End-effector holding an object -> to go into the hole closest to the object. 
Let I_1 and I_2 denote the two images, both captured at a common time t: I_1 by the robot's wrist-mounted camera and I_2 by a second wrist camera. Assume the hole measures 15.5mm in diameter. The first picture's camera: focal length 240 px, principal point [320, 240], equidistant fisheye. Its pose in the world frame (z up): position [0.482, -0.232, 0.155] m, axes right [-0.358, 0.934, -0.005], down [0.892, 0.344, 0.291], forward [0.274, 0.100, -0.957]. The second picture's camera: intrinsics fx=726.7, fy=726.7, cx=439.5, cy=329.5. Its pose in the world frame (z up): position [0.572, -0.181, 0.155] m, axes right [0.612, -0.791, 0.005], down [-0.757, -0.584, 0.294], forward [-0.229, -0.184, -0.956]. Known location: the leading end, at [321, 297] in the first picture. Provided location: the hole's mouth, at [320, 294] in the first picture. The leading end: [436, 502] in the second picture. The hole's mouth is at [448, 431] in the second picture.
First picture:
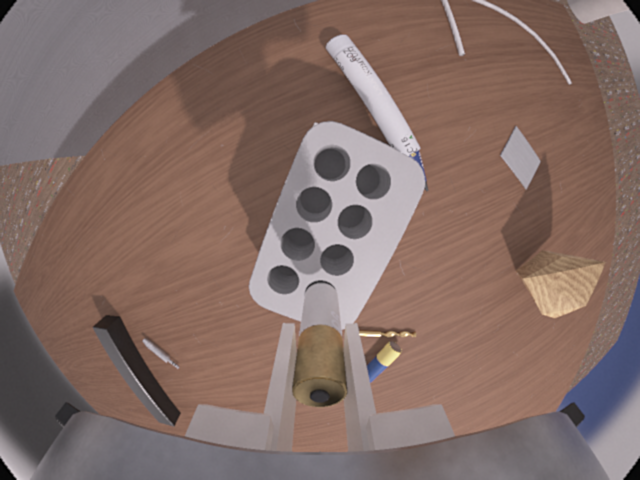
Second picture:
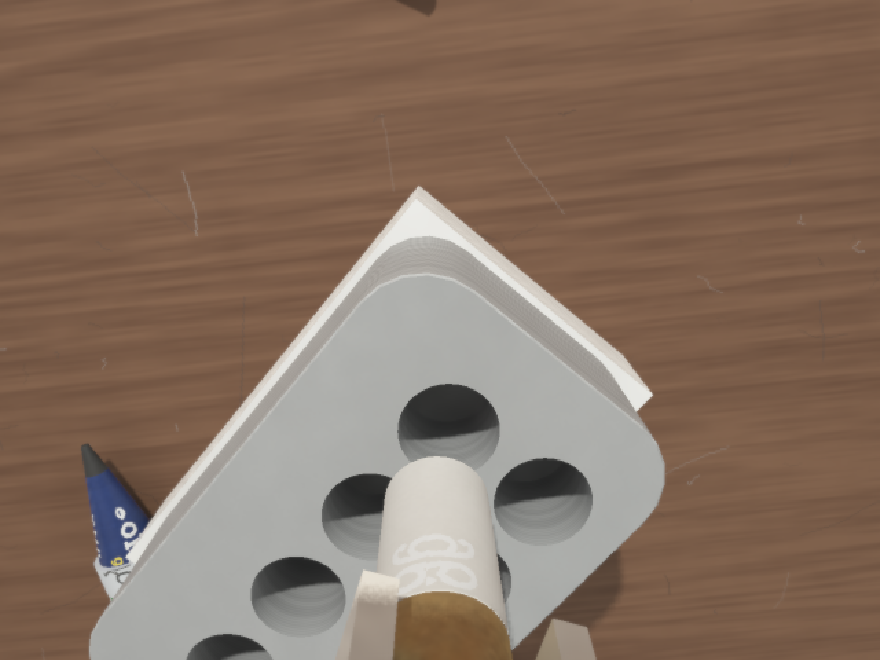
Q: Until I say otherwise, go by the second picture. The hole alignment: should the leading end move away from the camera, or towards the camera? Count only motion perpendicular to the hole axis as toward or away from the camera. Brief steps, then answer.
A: The second picture: leading end at [436, 502], hole at [448, 431]
The first picture: leading end at [321, 297], hole at [320, 294]
Let g be the gap along the axis, d the offset away from the second picture's camera, and s the offset to the right in the second picture
s ≈ -2.0 mm
In the second picture it looks 9.6 mm out along the axis: 0.42 g + 0.91 d + 0.02 s = 9.6
In the first picture it looks 1.4 mm out along the axis: 0.5 g - 0.82 d + 0.27 s = 1.4
Solving: g = 12.1 mm, d = 5.0 mm
Answer: towards

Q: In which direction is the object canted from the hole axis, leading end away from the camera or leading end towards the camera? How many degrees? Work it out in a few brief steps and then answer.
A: If it were straight, the object would be seen about 30° from end-on
It's seen about 31° from end-on
Its tail end leans 31 - 30 = 1° away from the camera, so its leading end points towards the camera
Answer: towards, 1 deg
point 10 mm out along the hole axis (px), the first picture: [320, 305]
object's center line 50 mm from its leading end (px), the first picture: [319, 394]
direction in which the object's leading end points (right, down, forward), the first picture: [0.01, -0.29, 0.96]
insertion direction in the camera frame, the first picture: [0.01, -0.29, 0.96]
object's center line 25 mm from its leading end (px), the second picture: [438, 627]
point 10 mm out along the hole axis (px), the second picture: [450, 462]
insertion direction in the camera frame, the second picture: [-0.01, -0.29, 0.96]
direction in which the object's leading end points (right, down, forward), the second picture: [-0.01, -0.30, 0.95]
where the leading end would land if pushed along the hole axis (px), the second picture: [436, 461]
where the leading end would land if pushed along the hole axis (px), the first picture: [321, 284]

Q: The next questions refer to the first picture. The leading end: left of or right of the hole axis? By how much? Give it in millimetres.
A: right, 0.3 mm
